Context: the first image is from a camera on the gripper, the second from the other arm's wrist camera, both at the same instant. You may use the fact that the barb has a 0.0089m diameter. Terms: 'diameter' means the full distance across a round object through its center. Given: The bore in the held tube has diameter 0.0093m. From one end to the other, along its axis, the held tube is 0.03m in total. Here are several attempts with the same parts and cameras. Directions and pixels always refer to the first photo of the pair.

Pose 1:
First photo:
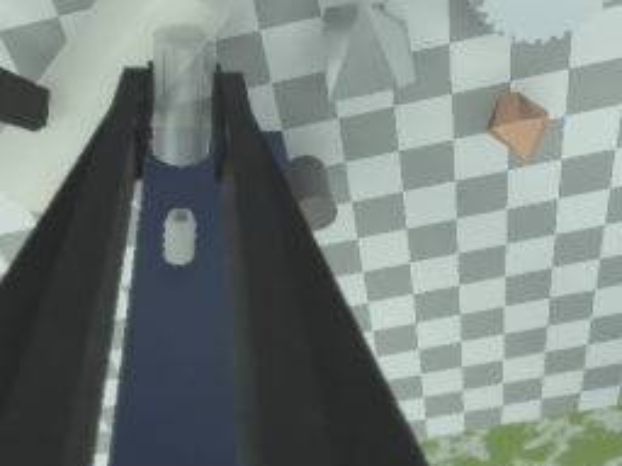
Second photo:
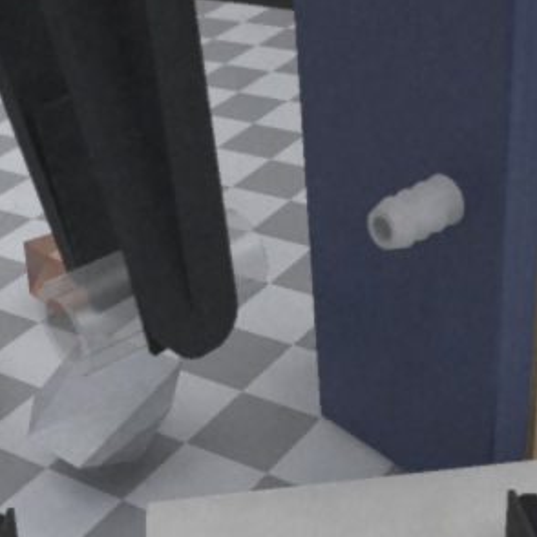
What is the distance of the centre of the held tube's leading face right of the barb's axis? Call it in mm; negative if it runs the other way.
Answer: -0.7

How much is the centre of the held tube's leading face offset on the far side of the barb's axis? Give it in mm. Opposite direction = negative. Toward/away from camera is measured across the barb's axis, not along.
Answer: -8.1

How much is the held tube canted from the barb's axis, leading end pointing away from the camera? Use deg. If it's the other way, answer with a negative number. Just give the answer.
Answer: 0

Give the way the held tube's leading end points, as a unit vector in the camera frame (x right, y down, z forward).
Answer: [-0.08, 0.84, 0.53]

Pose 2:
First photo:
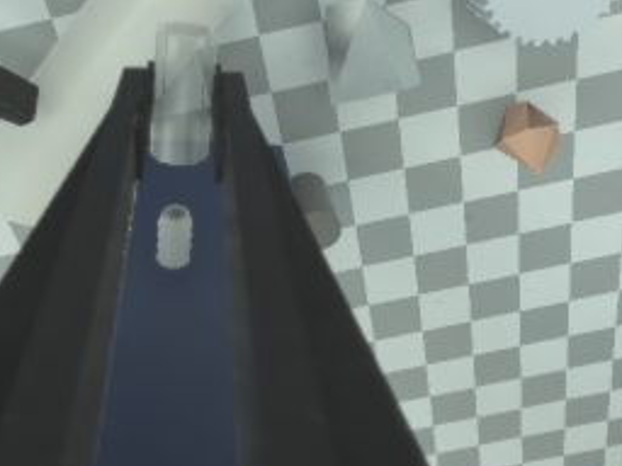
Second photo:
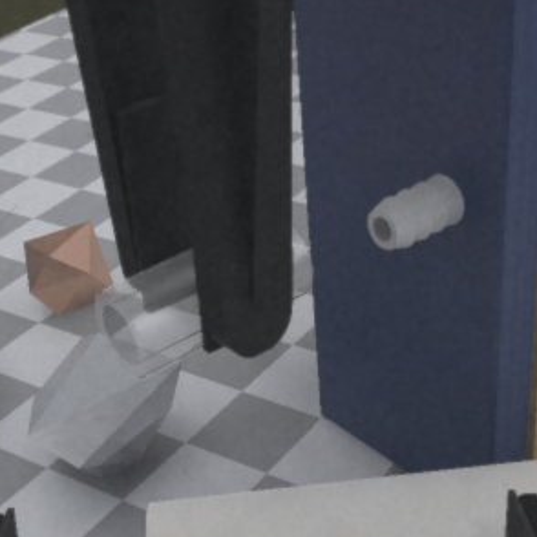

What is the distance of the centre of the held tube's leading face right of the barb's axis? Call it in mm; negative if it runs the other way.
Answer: -0.1

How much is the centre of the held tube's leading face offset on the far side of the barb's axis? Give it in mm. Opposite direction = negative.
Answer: -3.7

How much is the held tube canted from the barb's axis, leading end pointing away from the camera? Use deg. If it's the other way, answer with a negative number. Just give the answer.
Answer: -2

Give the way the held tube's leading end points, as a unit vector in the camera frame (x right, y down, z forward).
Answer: [-0.10, 0.91, 0.40]

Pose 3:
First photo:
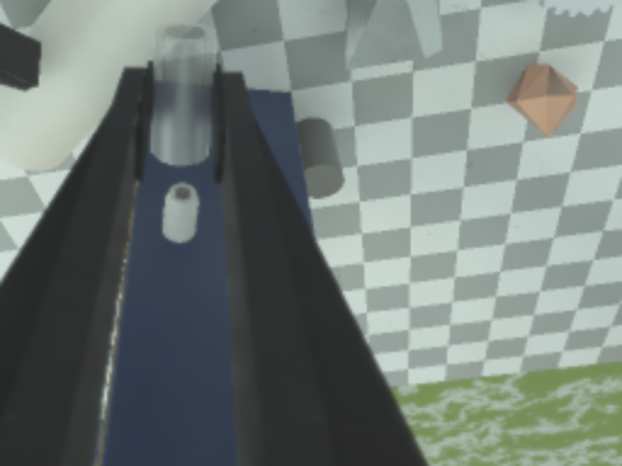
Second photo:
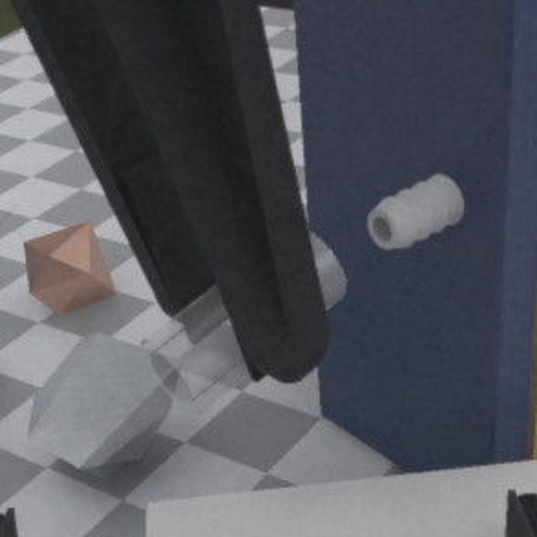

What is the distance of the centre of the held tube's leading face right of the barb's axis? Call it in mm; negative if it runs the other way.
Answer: -1.6

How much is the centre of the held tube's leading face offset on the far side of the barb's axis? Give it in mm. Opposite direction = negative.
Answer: -1.0

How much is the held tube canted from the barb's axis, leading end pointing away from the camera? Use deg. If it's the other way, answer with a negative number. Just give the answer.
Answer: -12

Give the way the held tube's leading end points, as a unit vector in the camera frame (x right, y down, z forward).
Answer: [-0.07, 0.89, 0.45]
